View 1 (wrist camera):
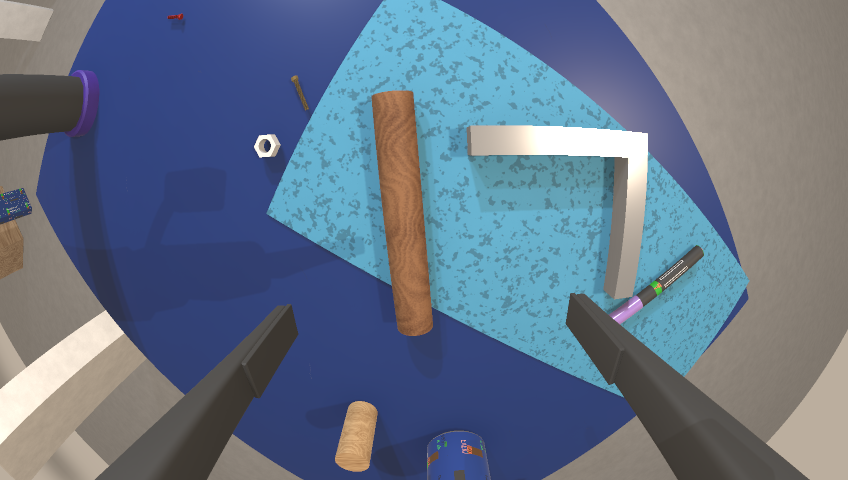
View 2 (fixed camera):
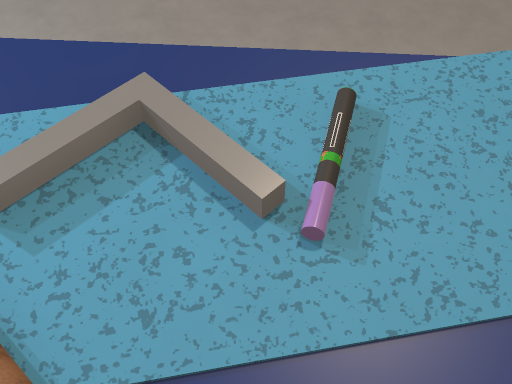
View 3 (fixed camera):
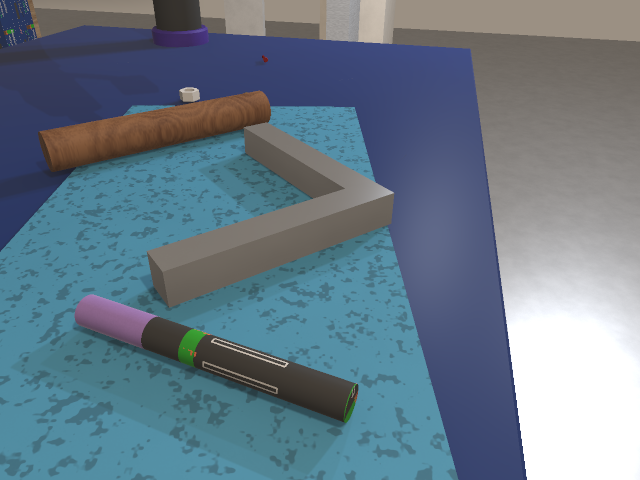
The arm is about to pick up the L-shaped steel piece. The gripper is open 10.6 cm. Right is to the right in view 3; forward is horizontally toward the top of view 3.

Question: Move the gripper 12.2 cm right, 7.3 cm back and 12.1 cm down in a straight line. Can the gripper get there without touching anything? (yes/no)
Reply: yes
